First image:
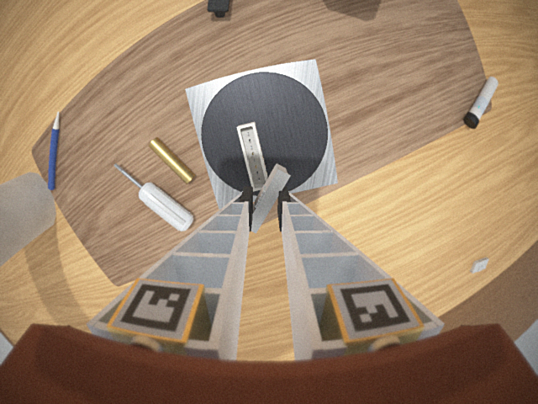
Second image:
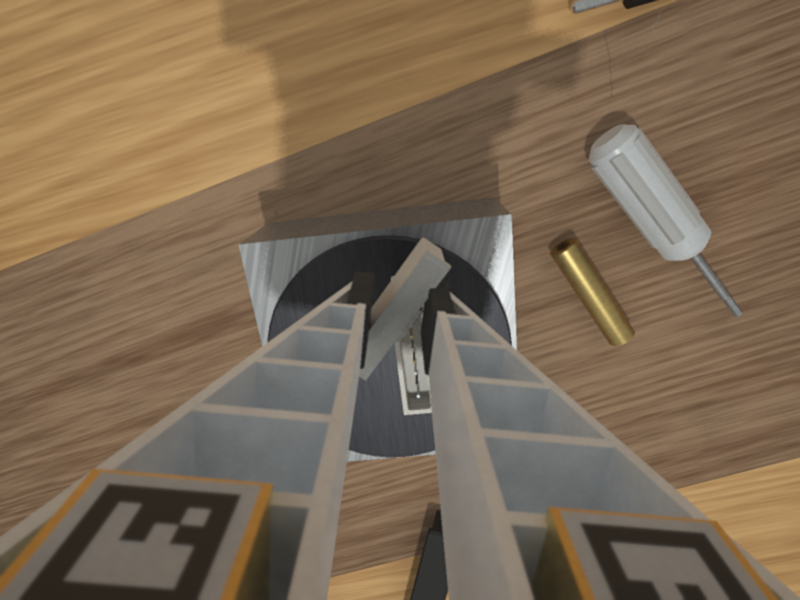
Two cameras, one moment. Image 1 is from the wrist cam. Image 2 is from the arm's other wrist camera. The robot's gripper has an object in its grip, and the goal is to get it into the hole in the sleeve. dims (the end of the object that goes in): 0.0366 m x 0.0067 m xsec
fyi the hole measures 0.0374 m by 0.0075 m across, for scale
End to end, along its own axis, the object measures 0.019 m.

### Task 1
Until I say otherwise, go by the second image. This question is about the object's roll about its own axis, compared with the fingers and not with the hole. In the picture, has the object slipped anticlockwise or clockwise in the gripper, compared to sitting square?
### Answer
clockwise
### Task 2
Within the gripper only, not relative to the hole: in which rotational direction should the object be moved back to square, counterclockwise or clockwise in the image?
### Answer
Counterclockwise
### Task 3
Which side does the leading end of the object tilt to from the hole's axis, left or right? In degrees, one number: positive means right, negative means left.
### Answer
-2
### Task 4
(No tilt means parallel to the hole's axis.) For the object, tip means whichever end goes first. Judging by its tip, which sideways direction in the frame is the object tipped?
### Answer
Left
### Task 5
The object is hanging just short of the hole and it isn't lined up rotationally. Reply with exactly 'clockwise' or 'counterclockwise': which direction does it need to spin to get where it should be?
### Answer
counterclockwise
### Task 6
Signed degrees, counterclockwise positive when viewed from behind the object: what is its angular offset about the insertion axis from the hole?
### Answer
-41
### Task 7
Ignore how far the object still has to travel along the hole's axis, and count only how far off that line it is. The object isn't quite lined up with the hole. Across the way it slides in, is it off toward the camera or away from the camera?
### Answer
toward
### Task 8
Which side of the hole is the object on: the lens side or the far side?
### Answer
the lens side
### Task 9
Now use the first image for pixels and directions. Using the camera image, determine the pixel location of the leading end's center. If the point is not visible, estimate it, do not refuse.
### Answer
(266, 191)
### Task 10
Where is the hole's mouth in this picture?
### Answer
(253, 158)
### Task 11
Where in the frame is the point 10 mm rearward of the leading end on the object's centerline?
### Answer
(266, 197)
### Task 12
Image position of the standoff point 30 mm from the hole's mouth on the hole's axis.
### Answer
(252, 169)
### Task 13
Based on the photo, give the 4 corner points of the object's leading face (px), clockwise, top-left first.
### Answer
(276, 163), (286, 168), (257, 218), (247, 213)
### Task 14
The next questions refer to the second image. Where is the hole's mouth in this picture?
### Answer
(413, 357)
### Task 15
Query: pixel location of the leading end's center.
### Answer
(395, 294)
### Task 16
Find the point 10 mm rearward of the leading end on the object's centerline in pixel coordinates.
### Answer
(395, 306)
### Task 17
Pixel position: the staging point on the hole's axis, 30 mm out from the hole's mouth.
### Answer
(413, 411)
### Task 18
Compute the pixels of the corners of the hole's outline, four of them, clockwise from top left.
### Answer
(393, 301), (419, 299), (431, 408), (407, 410)
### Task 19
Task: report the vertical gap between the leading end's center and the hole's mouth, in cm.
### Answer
0.16
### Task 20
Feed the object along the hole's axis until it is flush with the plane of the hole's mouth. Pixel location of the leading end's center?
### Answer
(395, 292)
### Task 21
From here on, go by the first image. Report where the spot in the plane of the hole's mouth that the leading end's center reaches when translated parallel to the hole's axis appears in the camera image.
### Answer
(266, 190)
